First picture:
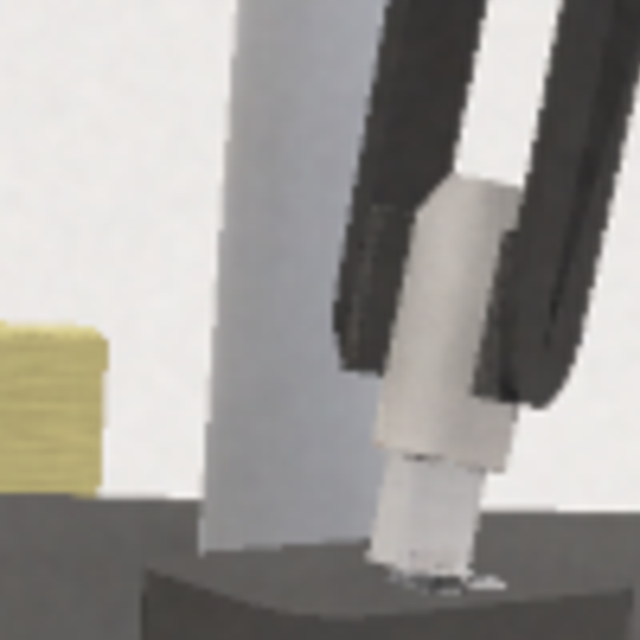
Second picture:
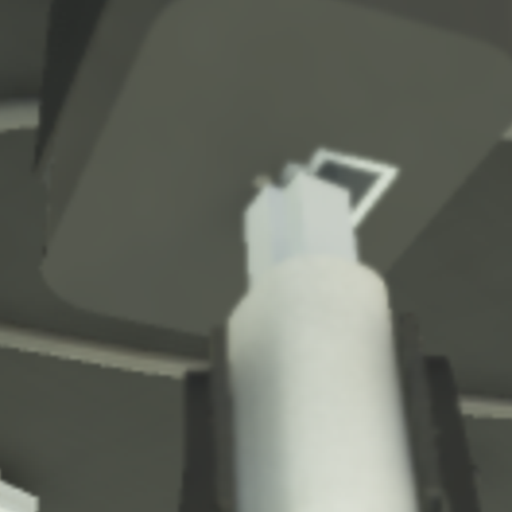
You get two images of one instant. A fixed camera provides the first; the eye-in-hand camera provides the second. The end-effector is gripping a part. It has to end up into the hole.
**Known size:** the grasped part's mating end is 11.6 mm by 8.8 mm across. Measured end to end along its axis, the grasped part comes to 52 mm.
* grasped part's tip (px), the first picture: (416, 570)
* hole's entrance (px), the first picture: (447, 582)
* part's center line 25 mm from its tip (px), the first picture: (453, 387)
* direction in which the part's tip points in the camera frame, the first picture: [-0.20, 0.97, 0.11]
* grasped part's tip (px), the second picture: (297, 212)
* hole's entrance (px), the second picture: (331, 196)
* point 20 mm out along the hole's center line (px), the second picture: (335, 346)
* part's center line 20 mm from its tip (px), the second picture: (309, 344)
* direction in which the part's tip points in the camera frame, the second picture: [-0.02, -0.77, 0.63]
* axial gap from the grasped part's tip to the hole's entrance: 0.0012 m
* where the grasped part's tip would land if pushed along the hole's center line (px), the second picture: (296, 204)
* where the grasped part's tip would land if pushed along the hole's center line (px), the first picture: (415, 579)
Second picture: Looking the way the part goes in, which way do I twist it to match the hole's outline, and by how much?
Counterclockwise, 8°
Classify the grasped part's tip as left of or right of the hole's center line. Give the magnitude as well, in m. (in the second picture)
0.0041 m left
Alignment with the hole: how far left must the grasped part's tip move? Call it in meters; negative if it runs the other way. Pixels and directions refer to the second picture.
-0.0041
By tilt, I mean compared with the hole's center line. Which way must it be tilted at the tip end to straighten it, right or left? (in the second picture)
right
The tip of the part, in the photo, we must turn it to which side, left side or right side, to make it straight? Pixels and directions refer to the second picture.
right
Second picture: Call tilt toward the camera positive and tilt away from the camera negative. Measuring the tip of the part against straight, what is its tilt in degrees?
-9°
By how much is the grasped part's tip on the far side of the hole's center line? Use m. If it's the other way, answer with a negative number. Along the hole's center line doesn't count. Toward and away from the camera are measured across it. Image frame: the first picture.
0.0004
